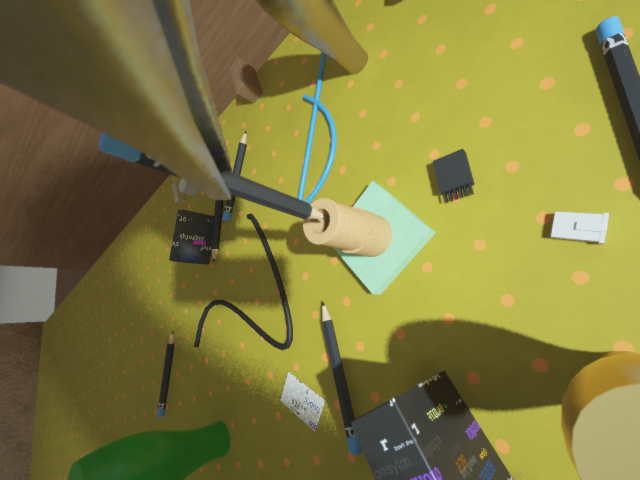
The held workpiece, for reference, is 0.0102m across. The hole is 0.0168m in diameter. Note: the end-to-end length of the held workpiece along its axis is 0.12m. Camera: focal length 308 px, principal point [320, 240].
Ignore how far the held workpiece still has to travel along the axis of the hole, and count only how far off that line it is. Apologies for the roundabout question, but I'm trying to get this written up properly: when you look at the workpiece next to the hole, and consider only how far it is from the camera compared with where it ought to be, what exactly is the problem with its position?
It's too close to the camera
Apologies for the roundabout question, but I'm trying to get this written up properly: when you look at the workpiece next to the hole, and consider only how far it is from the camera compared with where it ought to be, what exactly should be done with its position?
Move it farther from the camera
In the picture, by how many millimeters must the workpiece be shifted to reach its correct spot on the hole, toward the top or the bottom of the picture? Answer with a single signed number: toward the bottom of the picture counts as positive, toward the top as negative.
+2.6 mm
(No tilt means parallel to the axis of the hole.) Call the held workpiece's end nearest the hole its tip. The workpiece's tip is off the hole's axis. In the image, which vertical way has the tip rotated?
Down
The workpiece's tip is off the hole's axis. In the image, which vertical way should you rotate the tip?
Up
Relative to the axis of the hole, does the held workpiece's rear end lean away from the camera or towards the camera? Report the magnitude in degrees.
3° away
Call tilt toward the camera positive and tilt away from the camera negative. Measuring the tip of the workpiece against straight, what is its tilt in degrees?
+3°
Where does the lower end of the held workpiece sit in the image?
[326, 218]
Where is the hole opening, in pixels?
[319, 220]
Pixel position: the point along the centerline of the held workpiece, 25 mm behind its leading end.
[297, 208]
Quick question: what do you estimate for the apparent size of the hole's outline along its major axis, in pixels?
26
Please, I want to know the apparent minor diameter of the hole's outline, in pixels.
19
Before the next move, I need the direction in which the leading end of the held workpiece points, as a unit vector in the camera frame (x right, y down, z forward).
[0.66, 0.19, 0.72]
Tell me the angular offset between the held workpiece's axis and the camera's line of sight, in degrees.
44
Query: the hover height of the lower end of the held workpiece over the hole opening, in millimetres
1.0
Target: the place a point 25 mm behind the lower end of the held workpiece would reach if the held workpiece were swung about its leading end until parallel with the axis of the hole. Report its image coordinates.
[298, 210]
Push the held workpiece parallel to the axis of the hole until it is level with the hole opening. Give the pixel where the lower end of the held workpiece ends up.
[326, 218]
